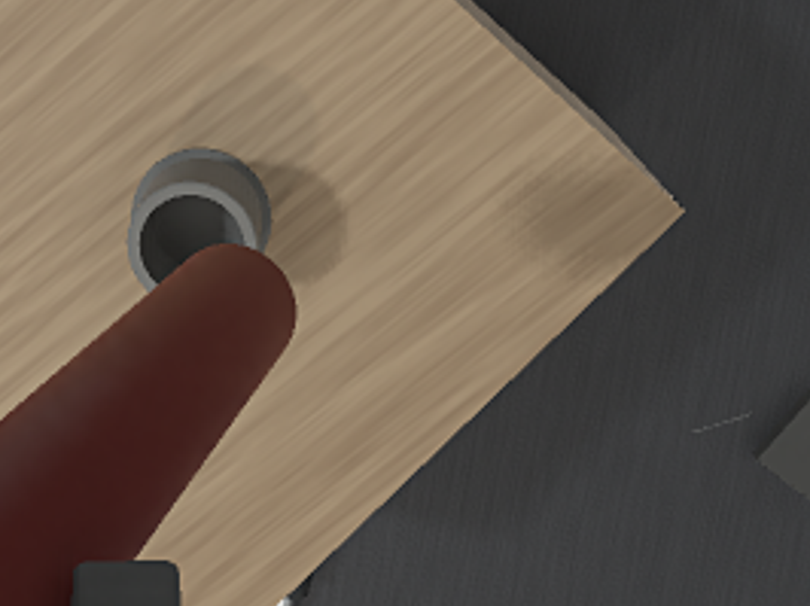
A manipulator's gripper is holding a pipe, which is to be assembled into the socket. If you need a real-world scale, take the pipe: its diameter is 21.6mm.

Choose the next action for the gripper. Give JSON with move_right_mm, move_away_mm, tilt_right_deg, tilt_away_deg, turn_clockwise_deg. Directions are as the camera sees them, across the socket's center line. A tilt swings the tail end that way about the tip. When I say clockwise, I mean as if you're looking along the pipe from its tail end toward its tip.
{"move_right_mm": -10.1, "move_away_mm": 9.9, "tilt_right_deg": 11, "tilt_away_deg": 1, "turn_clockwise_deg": 0}
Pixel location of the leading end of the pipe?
(232, 308)
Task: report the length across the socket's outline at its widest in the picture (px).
107
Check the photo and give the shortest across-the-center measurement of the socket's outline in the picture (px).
102
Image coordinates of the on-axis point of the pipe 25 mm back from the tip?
(192, 351)
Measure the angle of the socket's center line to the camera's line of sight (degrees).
17
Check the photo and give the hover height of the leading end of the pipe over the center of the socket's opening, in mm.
58.3
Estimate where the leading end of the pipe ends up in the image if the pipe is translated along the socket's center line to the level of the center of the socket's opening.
(251, 214)
